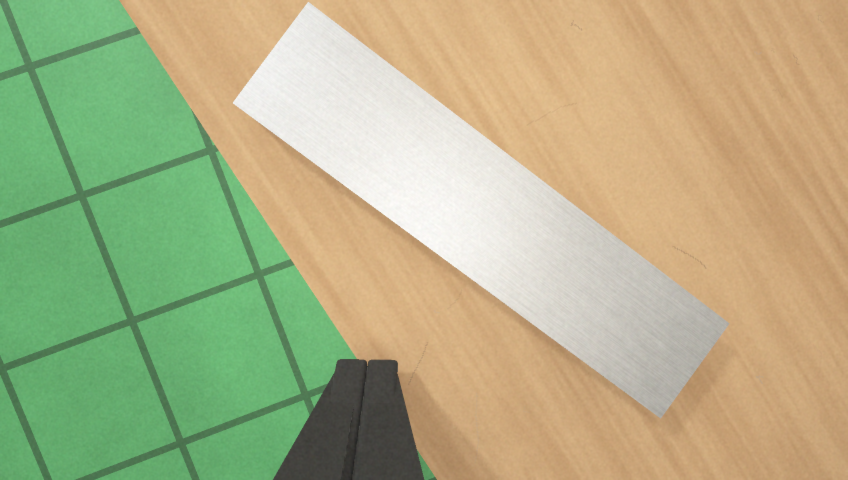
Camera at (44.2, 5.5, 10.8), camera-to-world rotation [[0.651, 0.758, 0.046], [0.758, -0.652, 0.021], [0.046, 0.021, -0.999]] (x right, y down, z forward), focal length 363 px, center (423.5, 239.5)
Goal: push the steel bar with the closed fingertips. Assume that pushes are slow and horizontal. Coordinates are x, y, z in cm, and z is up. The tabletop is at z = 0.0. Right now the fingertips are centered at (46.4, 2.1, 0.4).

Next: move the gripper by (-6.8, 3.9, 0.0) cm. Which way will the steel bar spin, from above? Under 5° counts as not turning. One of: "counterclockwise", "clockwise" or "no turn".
clockwise
